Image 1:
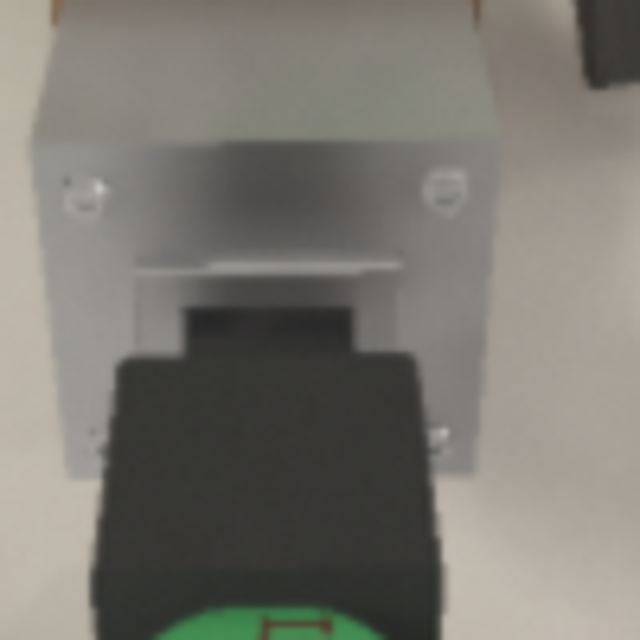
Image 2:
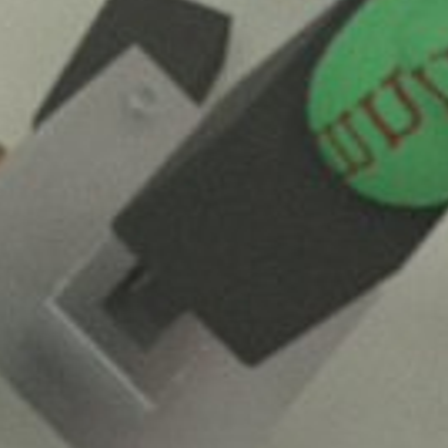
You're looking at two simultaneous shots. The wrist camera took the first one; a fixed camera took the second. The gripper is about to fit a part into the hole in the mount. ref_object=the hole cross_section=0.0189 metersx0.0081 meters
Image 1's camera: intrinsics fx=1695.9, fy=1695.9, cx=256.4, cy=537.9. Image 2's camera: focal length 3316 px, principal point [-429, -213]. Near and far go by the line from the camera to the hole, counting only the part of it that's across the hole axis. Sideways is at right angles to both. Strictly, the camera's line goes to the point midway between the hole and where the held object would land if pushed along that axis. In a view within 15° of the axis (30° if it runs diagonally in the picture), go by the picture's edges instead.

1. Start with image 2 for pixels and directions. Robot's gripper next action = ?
It's lined up and straight, so guide it straight in.
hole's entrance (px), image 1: [269, 339]
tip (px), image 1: [269, 357]
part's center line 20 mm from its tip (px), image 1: [269, 468]
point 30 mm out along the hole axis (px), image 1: [268, 512]
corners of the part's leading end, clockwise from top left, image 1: [195, 336], [342, 334], [342, 377], [197, 379]
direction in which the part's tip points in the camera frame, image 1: [0.01, -0.63, 0.77]
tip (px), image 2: [179, 271]
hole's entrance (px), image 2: [165, 280]
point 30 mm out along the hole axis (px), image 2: [286, 193]
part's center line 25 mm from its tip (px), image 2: [278, 197]
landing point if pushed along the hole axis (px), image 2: [166, 280]
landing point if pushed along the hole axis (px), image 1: [269, 339]
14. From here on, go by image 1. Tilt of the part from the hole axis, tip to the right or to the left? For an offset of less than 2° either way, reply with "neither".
neither
